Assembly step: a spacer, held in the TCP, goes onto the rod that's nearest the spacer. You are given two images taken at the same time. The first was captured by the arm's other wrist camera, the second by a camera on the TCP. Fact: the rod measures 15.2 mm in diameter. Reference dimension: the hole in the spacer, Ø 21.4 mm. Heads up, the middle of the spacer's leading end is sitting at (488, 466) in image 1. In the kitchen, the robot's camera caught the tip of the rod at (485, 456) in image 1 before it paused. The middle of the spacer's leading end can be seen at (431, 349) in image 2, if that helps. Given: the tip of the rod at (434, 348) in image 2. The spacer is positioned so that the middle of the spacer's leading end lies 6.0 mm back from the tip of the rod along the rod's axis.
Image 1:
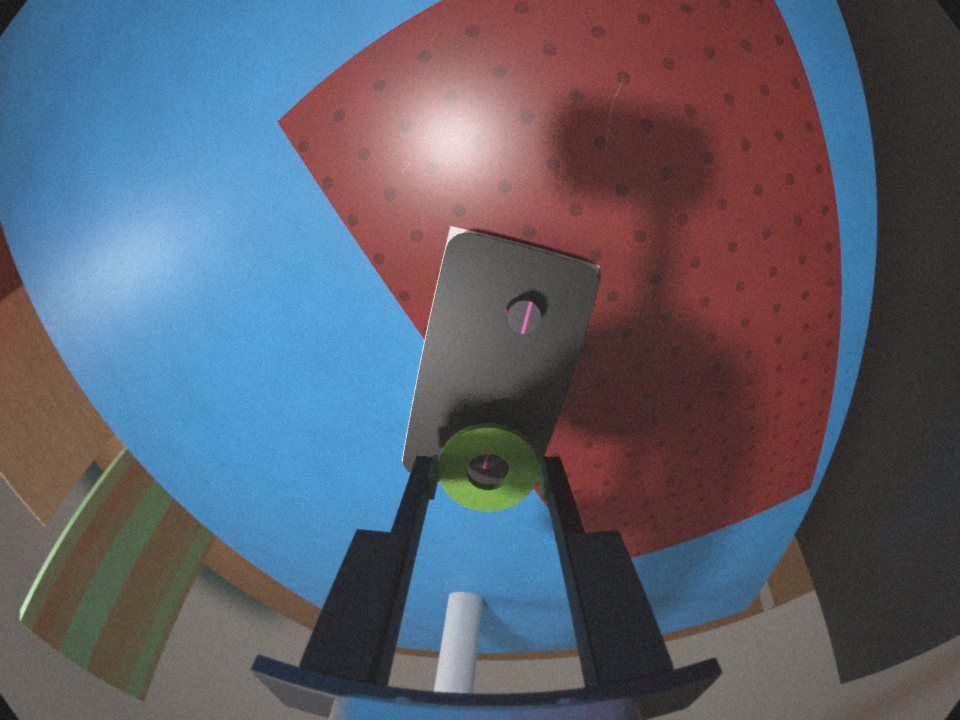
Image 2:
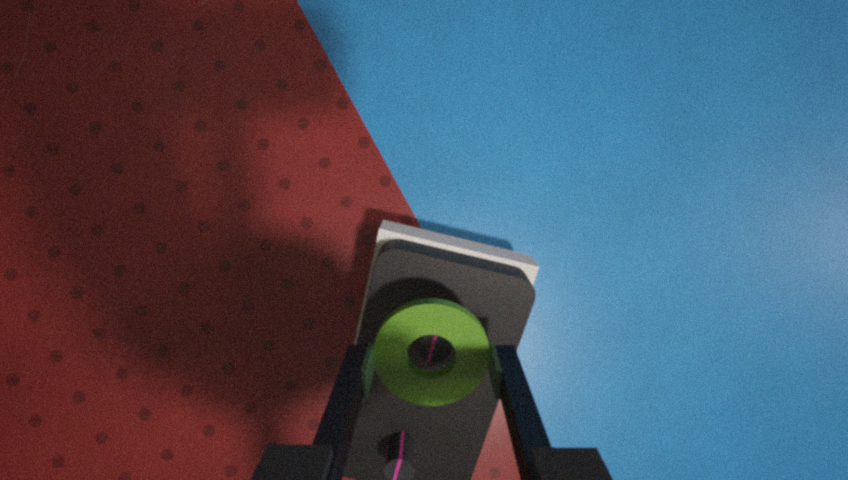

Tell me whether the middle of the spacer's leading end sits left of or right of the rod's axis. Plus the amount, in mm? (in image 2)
1.6 mm left
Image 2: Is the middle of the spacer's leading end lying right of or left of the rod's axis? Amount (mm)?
1.6 mm left
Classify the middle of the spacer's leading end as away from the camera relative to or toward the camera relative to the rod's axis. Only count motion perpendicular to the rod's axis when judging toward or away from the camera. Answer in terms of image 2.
toward
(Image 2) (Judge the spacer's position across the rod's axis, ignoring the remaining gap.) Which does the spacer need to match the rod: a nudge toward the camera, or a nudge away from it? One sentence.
It needs a nudge away from the camera.
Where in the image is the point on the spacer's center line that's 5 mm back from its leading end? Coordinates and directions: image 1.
(488, 472)
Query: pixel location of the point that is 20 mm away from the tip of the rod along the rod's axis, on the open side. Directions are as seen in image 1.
(484, 477)
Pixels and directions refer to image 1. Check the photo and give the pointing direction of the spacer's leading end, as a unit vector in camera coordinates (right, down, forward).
[0.02, -0.28, 0.96]
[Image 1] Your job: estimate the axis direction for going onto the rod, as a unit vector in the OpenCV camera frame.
[0.02, -0.28, 0.96]
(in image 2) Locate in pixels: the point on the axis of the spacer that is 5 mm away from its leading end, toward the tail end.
(431, 356)
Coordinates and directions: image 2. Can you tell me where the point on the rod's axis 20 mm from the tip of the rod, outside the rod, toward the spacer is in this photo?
(435, 375)
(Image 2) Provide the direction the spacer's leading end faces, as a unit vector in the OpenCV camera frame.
[0.02, -0.29, 0.96]
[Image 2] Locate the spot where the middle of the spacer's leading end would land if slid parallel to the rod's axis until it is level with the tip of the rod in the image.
(431, 342)
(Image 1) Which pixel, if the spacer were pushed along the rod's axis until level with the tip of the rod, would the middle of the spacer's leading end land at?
(488, 460)
